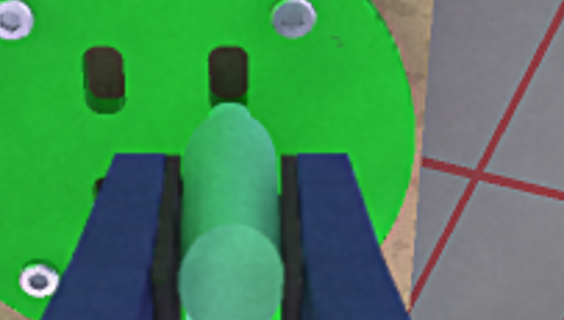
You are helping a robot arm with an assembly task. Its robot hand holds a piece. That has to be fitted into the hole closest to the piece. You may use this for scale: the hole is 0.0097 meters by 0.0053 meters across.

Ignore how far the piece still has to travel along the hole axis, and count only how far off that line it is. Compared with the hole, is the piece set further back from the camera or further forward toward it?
Further back
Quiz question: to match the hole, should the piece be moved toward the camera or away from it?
Toward it
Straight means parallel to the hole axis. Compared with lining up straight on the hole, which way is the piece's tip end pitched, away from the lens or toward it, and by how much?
Away from the lens, 2.3°
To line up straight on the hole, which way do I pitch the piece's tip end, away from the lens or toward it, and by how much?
Toward the lens, 2.3°
